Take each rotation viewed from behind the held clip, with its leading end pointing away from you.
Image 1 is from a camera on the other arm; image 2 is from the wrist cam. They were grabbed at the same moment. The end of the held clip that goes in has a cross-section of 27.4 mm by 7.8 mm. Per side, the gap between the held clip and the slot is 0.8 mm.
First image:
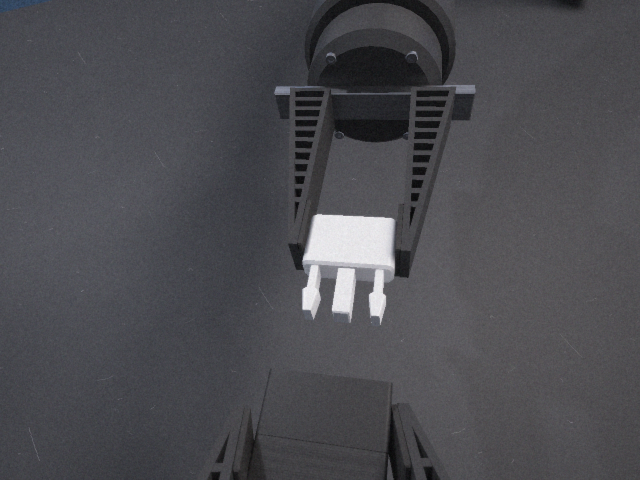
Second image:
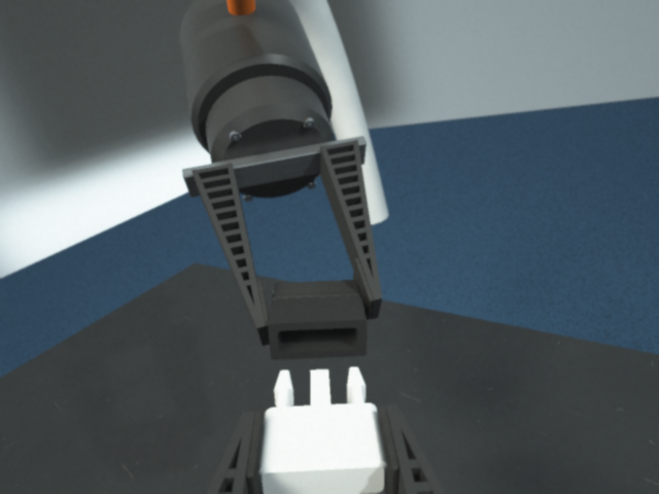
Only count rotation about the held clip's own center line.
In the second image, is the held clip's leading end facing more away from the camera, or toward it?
away
